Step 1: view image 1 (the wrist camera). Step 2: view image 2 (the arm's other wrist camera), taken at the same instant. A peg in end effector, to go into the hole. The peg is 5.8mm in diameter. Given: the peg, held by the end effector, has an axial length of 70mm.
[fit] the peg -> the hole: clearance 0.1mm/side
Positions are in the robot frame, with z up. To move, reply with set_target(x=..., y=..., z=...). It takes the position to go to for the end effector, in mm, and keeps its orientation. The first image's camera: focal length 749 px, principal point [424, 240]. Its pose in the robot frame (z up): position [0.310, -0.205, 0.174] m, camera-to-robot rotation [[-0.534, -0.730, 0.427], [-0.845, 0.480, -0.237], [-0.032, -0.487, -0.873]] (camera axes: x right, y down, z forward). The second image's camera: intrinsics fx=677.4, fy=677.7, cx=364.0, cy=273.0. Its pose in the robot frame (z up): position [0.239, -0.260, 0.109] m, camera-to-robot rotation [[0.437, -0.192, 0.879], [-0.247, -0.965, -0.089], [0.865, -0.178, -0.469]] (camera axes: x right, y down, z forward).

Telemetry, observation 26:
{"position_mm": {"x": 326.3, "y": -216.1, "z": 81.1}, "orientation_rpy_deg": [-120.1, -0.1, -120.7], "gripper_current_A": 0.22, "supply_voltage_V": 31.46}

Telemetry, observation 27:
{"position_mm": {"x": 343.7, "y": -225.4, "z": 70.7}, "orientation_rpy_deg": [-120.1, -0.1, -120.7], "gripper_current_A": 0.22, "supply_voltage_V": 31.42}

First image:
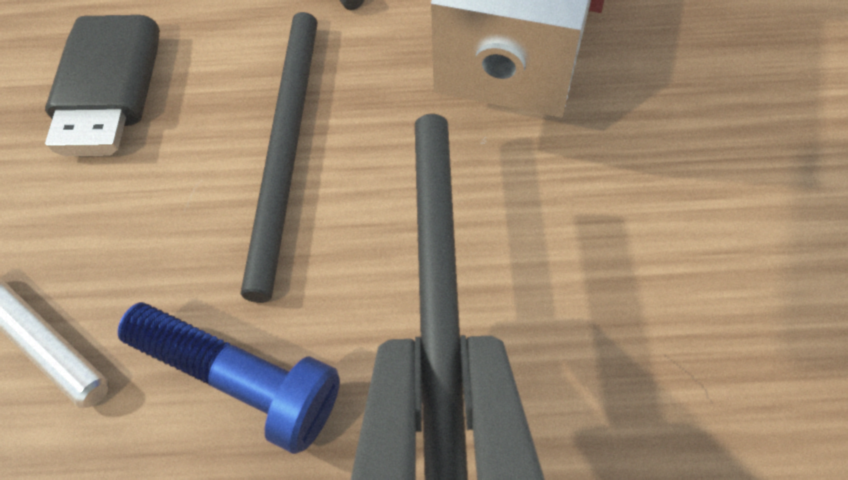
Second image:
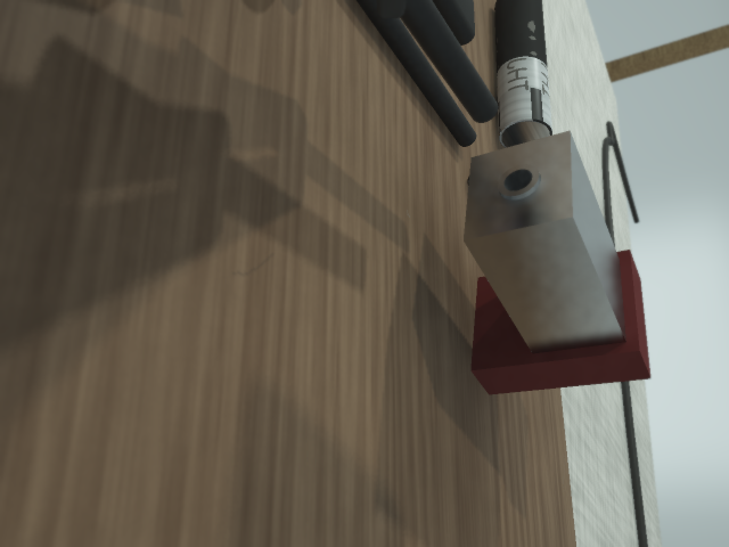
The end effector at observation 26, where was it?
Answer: {"x": 326.3, "y": -216.1, "z": 81.1}

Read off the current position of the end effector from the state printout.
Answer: {"x": 343.7, "y": -225.4, "z": 70.7}

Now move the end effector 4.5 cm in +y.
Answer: set_target(x=343.7, y=-180.4, z=70.7)

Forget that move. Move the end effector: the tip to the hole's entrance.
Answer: set_target(x=345.5, y=-240.7, z=73.6)
